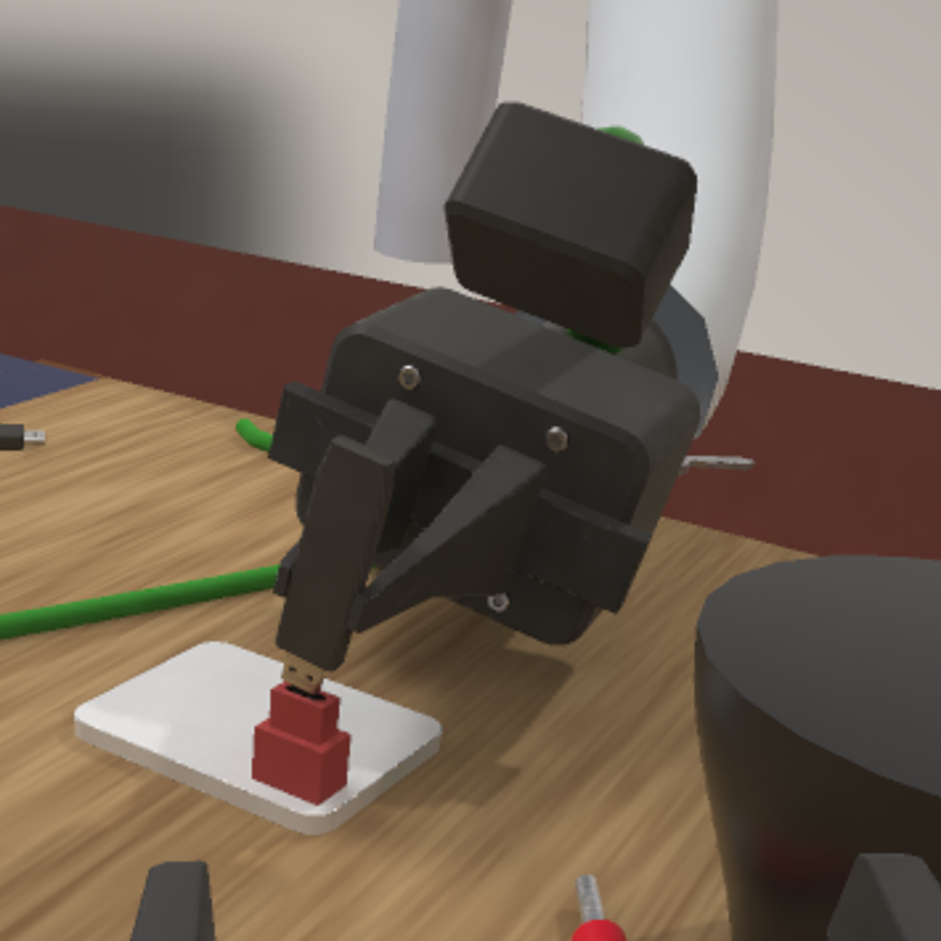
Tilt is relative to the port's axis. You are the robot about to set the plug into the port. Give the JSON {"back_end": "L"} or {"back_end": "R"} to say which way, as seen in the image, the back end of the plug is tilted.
{"back_end": "R"}
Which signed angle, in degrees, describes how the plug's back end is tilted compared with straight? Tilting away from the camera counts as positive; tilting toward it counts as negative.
-6°
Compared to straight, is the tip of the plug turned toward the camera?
No
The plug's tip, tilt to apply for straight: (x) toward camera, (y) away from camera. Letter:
x
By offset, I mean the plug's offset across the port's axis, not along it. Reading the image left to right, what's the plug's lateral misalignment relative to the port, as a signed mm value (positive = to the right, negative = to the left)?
-1.2 mm
